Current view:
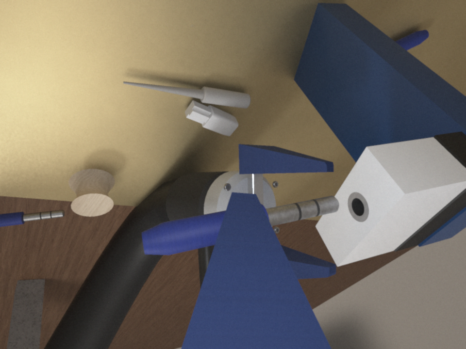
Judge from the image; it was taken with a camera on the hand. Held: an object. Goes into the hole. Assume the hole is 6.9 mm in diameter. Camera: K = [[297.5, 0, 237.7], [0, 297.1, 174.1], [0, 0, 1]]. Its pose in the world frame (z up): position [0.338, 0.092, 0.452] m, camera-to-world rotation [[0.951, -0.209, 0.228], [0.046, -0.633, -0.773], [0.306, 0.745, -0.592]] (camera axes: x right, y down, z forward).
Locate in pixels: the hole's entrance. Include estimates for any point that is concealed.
(357, 207)
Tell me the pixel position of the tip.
(335, 203)
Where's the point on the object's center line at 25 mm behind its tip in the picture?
(276, 215)
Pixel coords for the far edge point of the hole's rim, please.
(352, 208)
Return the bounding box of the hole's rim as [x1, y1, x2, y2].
[351, 198, 364, 216]
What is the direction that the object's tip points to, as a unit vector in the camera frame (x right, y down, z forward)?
[0.94, -0.14, 0.30]
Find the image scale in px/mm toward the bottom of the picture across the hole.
2.7
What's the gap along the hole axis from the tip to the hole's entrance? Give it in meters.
0.0077 m
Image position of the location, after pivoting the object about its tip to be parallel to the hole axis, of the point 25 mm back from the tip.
(276, 215)
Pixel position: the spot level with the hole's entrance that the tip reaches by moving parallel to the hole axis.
(352, 200)
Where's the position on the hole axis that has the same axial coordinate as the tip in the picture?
(341, 210)
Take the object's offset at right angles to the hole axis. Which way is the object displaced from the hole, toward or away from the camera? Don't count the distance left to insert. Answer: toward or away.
away
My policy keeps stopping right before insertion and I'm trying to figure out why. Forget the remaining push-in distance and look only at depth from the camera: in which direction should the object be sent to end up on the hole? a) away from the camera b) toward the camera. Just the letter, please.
b
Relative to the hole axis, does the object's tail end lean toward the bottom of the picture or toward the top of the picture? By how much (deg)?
0 deg
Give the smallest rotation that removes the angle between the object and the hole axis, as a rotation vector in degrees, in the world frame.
[0, 0, 0]
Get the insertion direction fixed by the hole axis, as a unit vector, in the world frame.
[0.99, -0.10, 0.00]
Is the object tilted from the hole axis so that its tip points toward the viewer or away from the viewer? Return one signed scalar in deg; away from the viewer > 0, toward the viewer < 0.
0
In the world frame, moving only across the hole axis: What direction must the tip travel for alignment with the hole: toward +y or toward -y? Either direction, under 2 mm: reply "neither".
neither
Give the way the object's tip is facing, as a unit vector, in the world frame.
[0.99, -0.10, 0.00]
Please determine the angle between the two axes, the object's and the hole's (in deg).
0 deg
